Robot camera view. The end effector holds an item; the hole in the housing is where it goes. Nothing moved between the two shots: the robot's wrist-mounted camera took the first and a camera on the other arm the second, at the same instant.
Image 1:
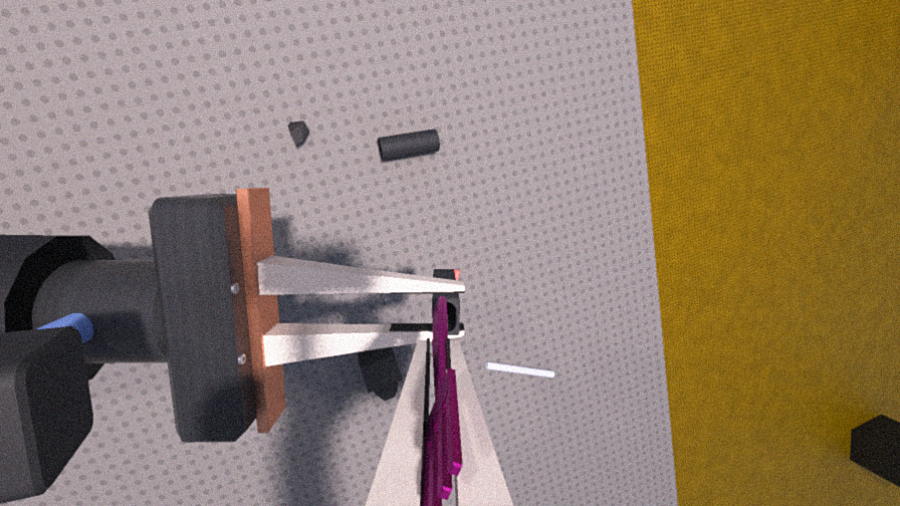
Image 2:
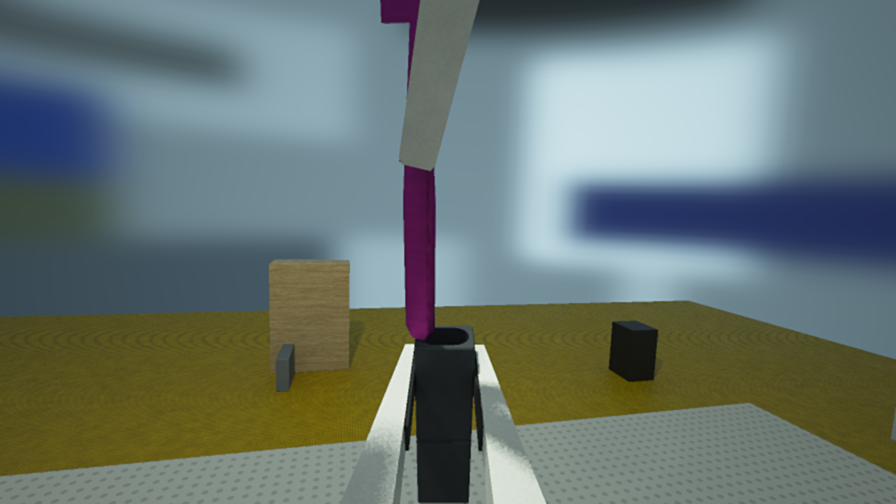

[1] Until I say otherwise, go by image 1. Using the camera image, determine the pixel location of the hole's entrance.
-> (446, 317)

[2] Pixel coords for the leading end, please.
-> (440, 303)

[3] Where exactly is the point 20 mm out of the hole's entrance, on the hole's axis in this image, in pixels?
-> (446, 332)

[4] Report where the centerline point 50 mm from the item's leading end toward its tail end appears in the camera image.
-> (440, 345)

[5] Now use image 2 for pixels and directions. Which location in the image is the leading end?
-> (420, 336)

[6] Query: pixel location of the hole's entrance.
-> (444, 336)

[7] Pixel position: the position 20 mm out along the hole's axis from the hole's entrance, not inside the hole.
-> (445, 278)

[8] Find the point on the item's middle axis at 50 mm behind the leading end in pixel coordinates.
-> (419, 176)

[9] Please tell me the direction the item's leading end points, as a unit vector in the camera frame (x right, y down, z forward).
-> [-0.02, 0.93, 0.37]

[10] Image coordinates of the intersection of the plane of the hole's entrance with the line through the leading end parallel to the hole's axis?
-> (420, 340)

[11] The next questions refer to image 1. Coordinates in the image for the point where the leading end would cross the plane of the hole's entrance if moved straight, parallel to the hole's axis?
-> (440, 302)

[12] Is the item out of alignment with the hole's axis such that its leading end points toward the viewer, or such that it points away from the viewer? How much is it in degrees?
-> Toward, 1 degree

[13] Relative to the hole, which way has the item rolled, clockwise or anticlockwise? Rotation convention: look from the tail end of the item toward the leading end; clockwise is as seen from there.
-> Clockwise

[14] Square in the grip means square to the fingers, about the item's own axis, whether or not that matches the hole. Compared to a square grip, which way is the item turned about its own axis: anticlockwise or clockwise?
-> Clockwise

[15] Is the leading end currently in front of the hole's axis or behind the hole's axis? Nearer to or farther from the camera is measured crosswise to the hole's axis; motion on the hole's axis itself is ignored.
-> In front

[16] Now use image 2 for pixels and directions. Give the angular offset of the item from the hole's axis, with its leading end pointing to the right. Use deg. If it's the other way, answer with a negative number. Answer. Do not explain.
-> -1

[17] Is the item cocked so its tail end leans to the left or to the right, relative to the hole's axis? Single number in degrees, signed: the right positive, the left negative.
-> 1
